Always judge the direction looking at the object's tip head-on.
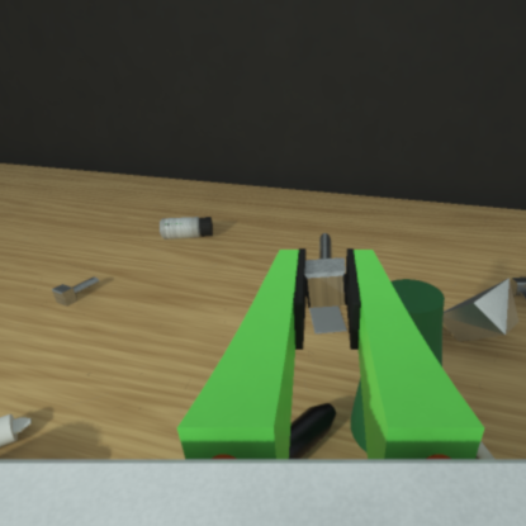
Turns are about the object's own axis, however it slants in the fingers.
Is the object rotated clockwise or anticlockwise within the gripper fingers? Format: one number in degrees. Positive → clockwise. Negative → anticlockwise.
+5
